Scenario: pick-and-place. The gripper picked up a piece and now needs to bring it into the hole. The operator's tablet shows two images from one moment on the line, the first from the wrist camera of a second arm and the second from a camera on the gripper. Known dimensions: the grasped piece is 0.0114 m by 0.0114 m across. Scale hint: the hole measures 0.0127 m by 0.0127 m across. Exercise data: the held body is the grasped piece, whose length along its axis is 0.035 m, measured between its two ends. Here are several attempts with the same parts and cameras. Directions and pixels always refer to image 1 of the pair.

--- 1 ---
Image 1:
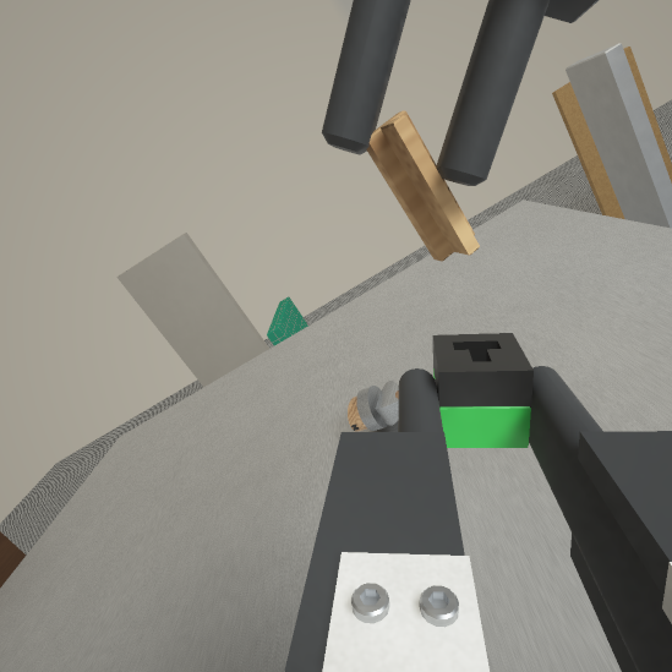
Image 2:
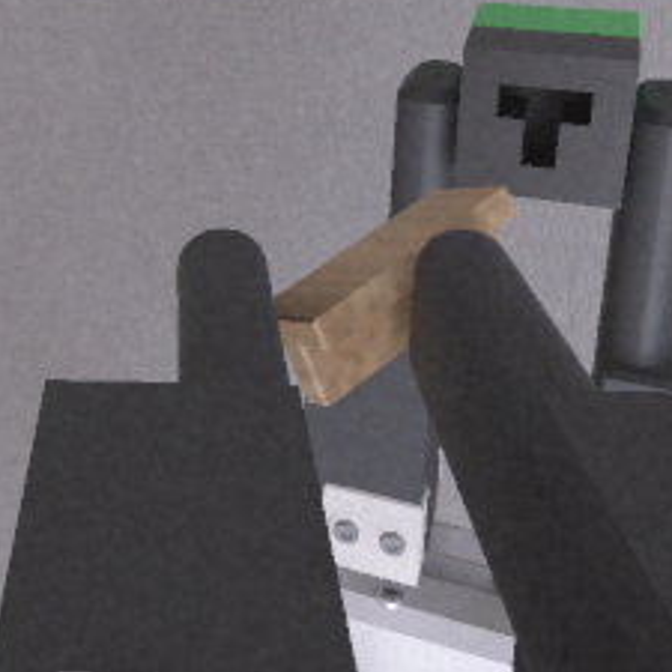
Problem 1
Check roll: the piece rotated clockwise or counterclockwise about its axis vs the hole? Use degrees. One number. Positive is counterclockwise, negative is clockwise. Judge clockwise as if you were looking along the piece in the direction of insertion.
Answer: +25
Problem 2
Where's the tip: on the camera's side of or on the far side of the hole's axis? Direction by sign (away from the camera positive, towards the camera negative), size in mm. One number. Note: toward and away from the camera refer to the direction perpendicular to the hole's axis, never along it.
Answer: -2.9
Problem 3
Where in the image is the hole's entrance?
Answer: (478, 351)
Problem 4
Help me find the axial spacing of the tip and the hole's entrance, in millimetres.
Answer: 29.3 mm

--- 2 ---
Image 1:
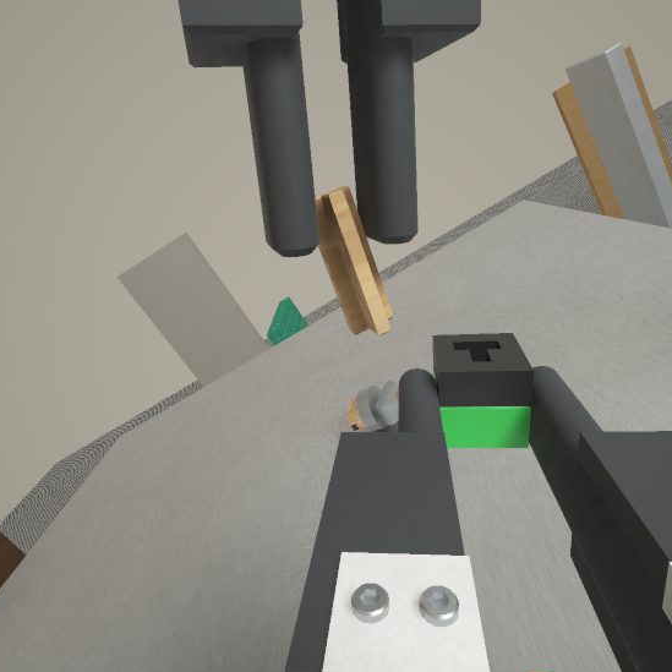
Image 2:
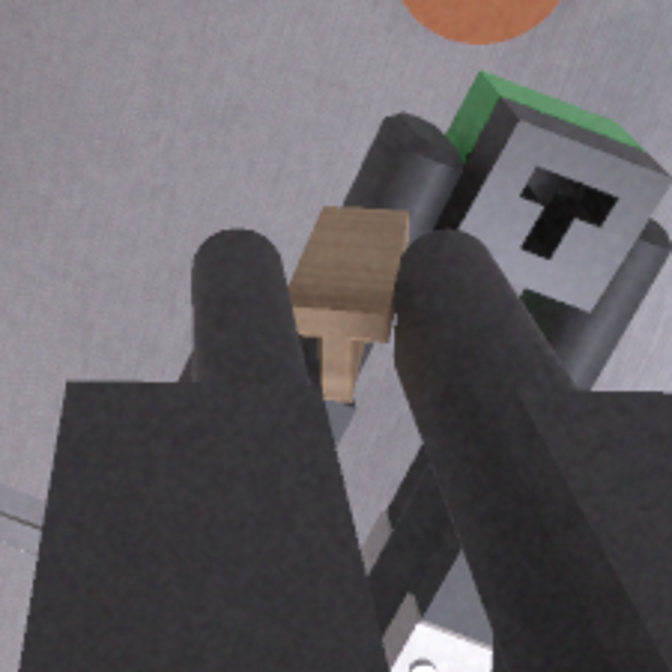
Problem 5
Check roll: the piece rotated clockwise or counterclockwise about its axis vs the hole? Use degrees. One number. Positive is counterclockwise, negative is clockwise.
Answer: +25
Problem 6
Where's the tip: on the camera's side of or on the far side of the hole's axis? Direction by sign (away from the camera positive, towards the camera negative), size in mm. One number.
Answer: -11.3
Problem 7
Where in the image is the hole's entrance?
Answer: (478, 351)
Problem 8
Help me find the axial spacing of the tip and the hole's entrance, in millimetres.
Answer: 12.0 mm

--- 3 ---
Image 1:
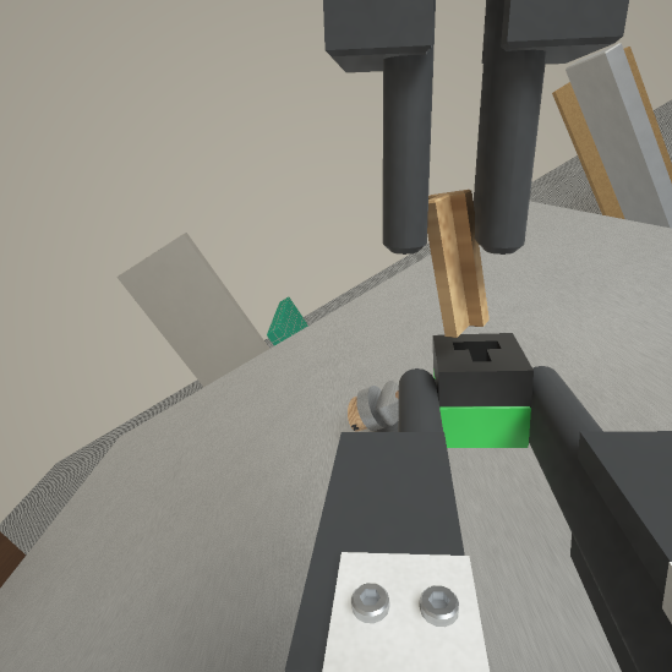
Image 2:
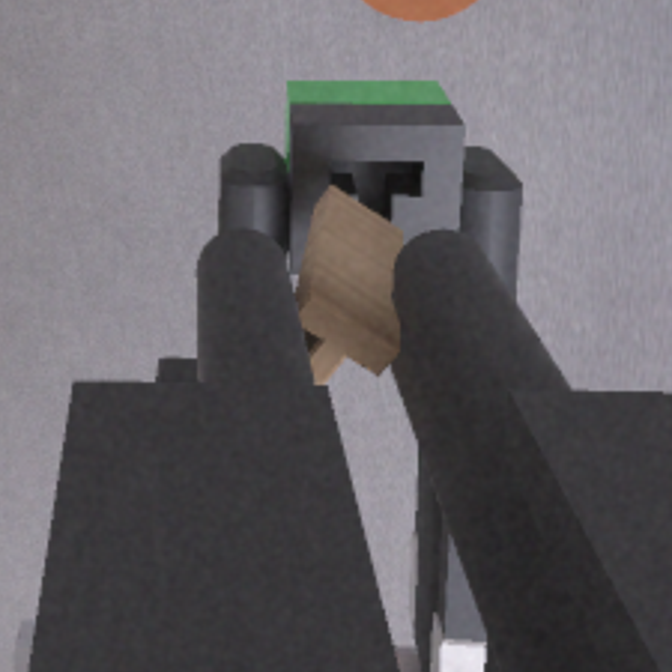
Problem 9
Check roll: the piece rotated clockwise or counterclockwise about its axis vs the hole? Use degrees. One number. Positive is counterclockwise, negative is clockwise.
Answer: -32
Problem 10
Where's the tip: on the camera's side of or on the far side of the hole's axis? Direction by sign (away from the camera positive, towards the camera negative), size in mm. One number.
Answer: -2.9
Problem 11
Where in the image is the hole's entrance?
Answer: (478, 351)
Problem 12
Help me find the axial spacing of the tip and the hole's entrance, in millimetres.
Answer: 7.7 mm
